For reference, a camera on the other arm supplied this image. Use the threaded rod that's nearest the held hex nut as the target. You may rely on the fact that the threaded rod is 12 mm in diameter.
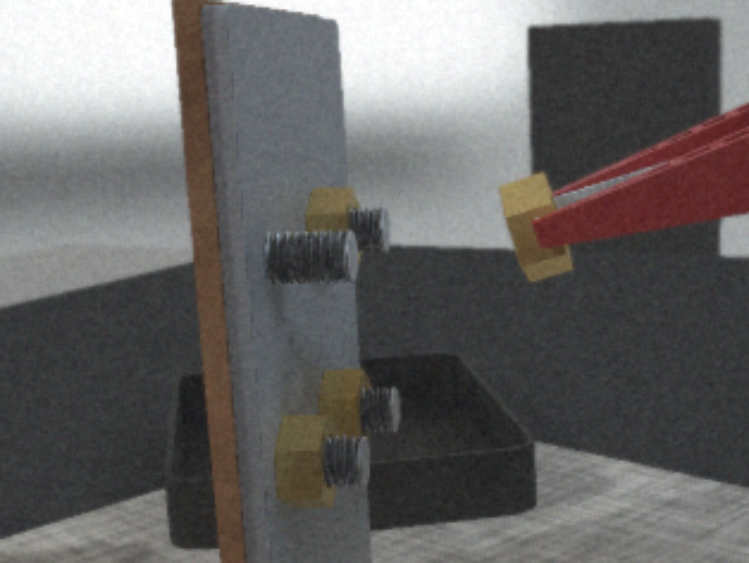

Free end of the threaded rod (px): [353, 256]
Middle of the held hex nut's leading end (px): [513, 235]
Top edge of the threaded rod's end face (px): [352, 230]
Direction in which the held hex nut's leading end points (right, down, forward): [-0.95, 0.29, 0.11]
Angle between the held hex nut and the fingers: 0°
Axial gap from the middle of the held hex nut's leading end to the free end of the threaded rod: 35.6 mm
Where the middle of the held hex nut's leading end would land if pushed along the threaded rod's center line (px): [351, 239]

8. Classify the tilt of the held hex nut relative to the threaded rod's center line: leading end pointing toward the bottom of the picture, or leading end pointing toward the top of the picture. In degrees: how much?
Down, 16°

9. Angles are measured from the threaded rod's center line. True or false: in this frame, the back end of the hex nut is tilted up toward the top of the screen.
True

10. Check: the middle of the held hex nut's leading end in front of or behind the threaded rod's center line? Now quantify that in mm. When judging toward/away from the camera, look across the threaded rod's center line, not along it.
Unclear from this view: probably between 5.0 mm in front and 7.0 mm behind. A closer look or another angle would help.

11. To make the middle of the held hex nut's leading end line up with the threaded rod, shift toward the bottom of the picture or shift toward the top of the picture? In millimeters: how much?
Down, 3.8 mm

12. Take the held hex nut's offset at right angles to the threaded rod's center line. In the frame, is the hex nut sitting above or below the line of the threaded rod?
Above
